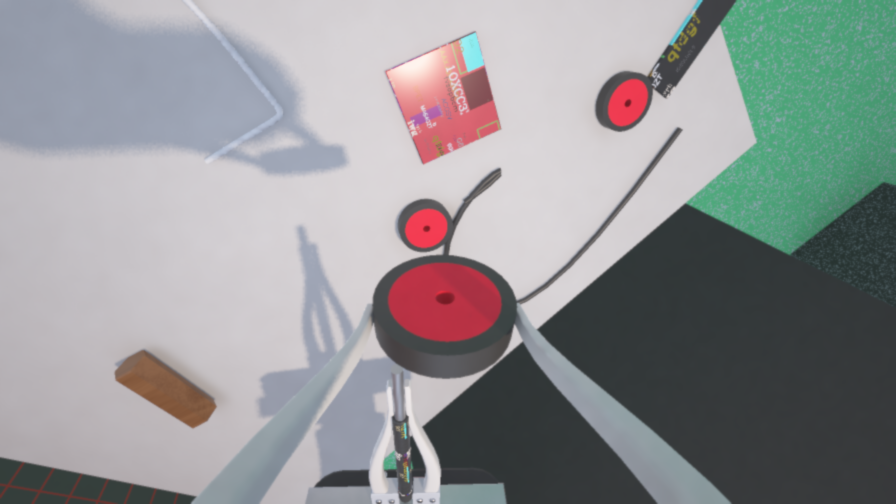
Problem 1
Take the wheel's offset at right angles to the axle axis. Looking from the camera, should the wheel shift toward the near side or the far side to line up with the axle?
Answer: Far side
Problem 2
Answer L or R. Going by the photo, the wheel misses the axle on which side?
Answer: R
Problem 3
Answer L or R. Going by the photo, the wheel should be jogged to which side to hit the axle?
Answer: L
